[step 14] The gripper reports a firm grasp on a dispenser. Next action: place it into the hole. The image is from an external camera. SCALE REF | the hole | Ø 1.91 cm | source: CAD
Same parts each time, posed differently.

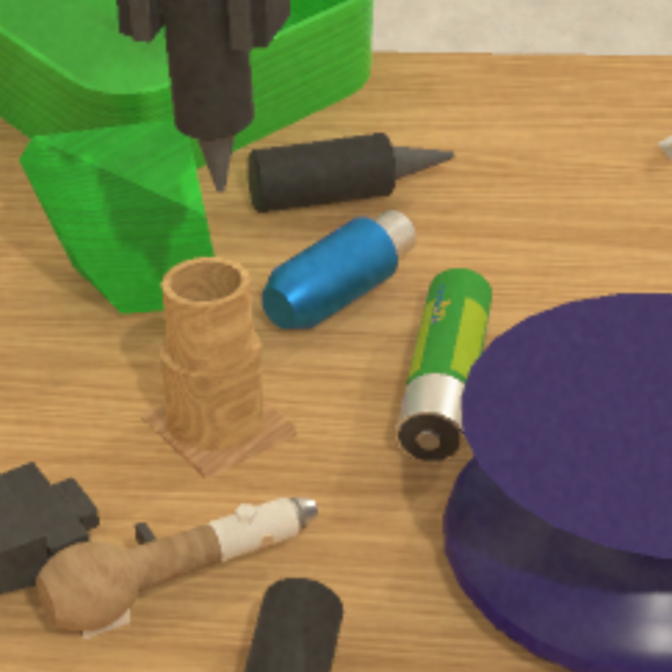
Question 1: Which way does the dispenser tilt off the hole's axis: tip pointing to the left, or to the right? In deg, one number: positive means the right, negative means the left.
1
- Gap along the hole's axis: 28 mm

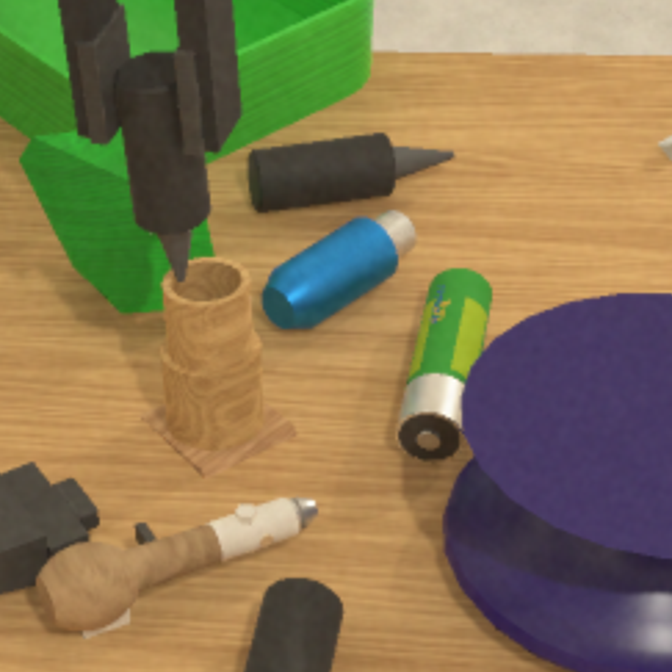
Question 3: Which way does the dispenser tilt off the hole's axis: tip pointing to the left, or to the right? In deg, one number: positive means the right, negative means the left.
2
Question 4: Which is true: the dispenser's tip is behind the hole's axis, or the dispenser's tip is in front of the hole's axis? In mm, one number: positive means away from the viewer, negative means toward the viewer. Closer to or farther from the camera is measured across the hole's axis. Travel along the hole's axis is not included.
0
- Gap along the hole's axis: 1 mm

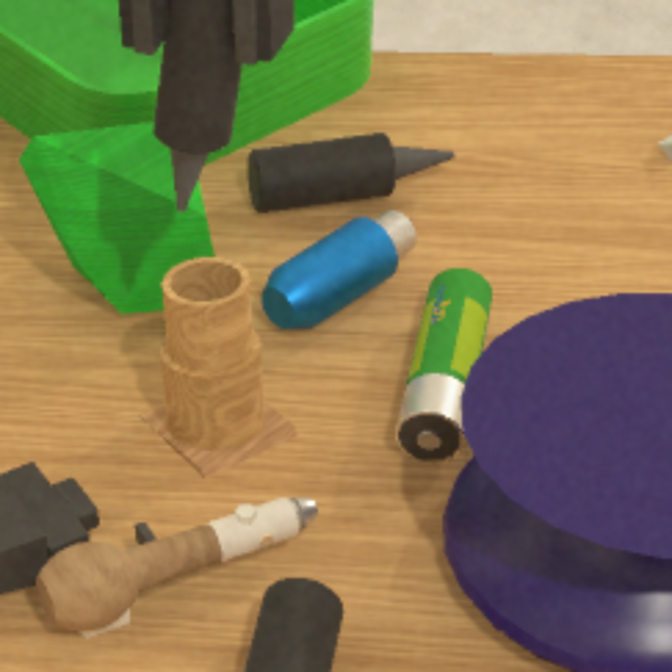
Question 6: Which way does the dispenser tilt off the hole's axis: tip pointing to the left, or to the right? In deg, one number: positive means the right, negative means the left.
-11
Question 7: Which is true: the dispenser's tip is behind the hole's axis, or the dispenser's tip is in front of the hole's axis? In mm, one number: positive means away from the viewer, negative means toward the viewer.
2
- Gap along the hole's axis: 21 mm

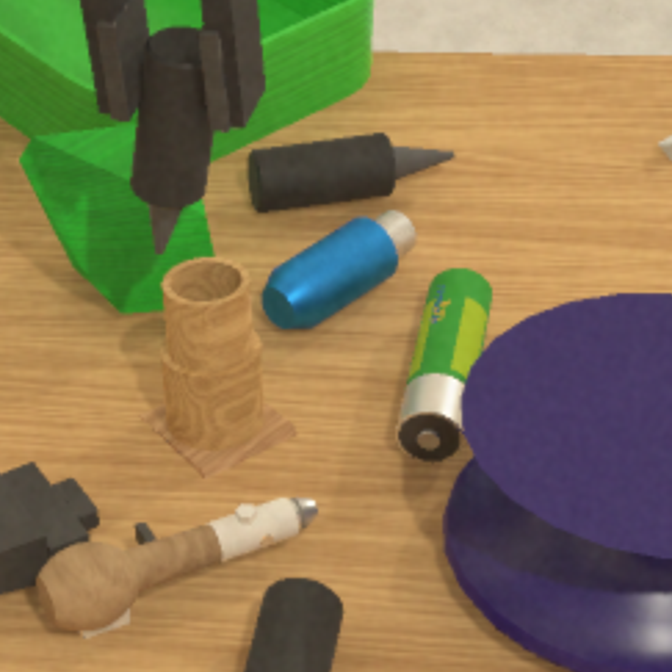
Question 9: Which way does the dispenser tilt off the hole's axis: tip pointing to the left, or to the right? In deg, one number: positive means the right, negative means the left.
-10
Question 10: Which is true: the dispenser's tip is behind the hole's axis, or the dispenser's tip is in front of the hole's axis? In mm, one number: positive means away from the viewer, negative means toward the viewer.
11
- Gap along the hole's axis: 3 mm

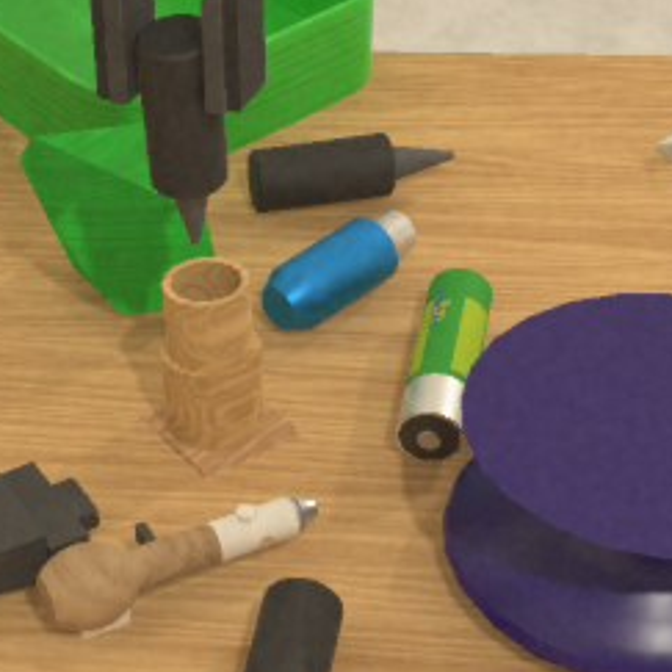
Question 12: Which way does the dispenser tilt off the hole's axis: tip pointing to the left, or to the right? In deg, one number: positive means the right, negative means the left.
1
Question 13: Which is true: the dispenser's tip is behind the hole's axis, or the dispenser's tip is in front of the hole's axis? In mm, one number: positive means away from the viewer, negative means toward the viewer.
2
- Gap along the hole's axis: 11 mm

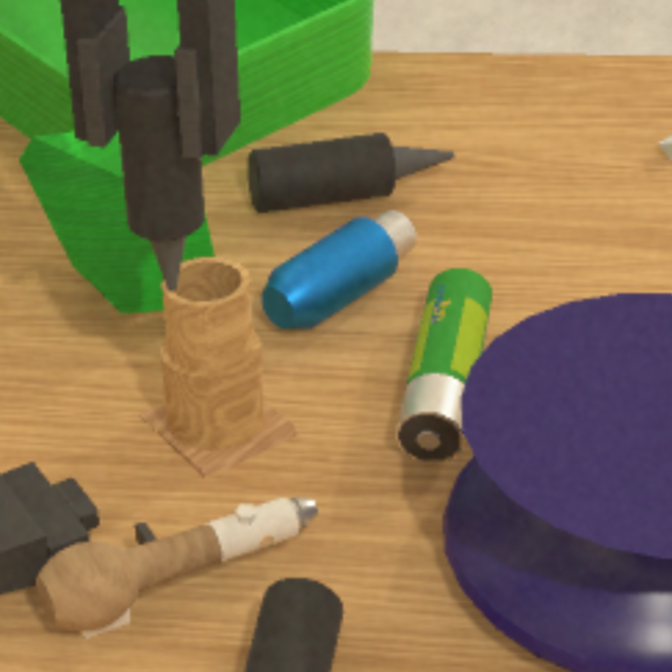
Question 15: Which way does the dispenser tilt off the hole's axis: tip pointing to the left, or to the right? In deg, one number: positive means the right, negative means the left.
0
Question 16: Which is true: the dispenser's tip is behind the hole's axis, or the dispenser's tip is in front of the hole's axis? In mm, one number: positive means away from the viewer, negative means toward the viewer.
-4
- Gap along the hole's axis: 1 mm

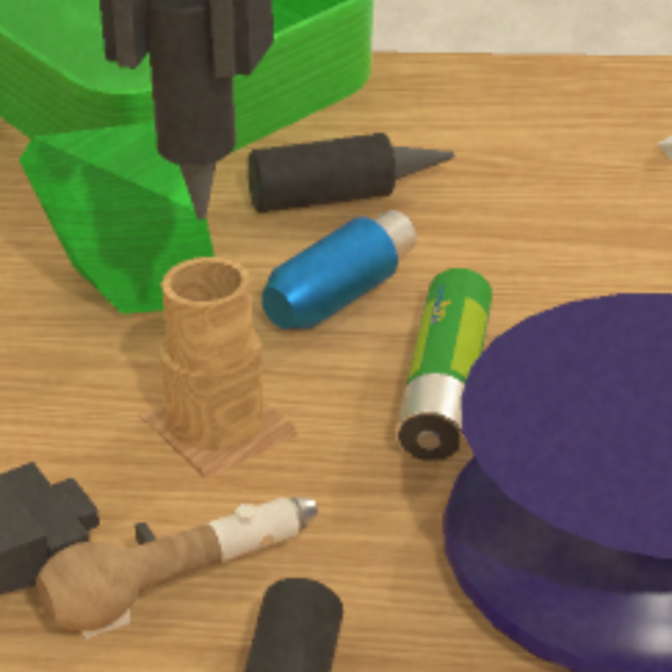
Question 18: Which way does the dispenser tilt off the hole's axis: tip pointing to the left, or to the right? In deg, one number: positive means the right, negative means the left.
0
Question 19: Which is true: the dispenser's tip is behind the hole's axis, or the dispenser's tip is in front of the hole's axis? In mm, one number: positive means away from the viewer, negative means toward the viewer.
0
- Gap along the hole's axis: 20 mm

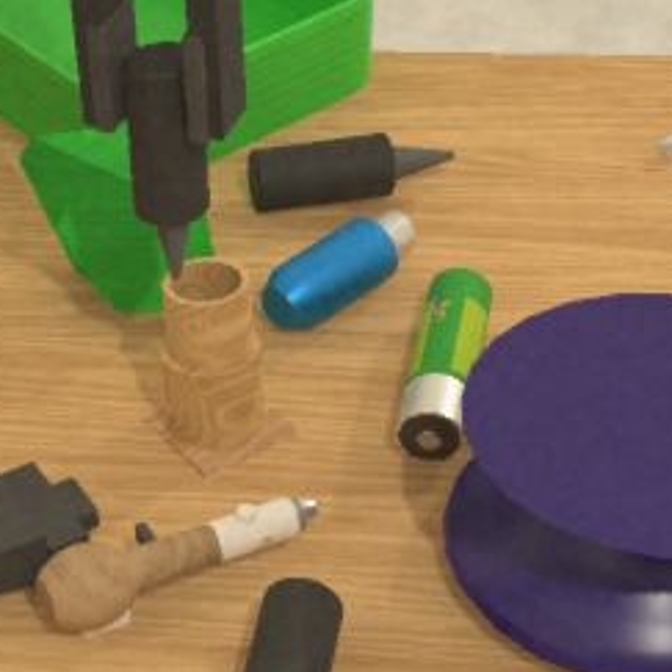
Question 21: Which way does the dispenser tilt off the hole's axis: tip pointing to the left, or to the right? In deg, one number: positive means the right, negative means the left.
-1
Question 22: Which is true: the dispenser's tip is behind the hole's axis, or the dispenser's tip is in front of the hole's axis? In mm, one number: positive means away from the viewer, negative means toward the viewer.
3
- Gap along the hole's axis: 0 mm
